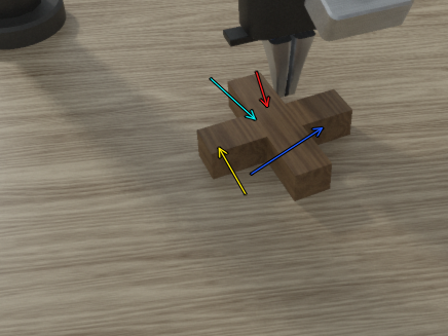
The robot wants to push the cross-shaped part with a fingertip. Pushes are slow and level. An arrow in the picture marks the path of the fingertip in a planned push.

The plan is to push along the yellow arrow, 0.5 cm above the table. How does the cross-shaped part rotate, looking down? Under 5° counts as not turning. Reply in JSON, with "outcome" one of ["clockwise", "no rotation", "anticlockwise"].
{"outcome": "clockwise"}
